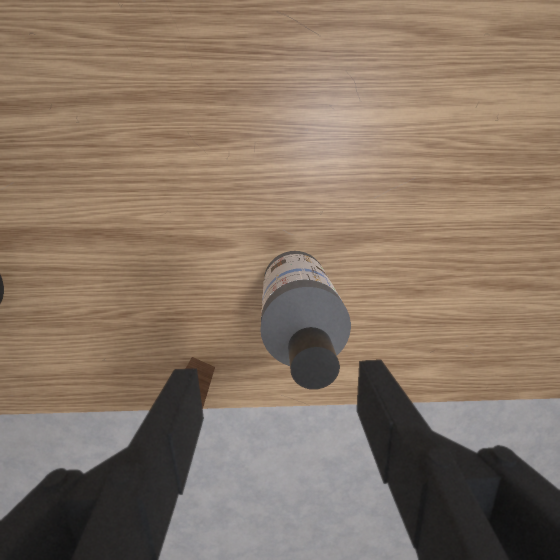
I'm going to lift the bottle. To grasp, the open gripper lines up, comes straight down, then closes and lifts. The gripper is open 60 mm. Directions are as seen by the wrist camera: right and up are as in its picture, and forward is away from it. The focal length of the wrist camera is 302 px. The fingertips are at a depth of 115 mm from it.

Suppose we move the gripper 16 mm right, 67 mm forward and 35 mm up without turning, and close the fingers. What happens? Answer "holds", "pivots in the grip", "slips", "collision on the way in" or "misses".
misses

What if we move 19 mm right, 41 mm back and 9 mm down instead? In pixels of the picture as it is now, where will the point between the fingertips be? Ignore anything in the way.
(357, 488)

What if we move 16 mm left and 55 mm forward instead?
(251, 354)

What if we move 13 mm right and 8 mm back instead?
(314, 398)

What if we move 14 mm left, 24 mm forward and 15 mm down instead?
(249, 403)
